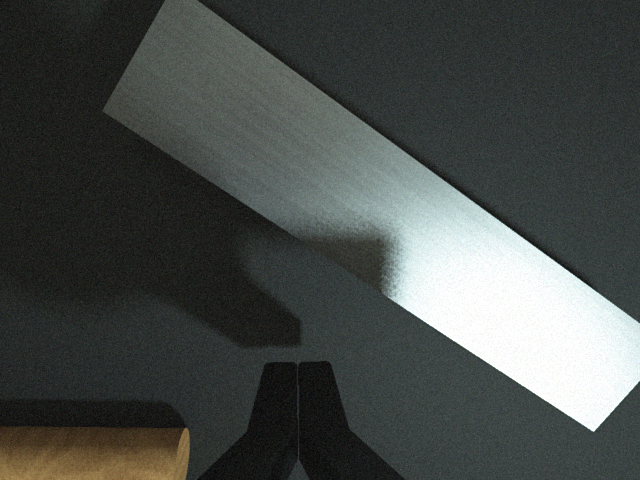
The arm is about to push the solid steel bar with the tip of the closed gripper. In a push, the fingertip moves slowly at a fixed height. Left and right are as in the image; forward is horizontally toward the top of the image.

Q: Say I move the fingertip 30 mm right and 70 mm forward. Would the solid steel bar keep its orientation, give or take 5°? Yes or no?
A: No
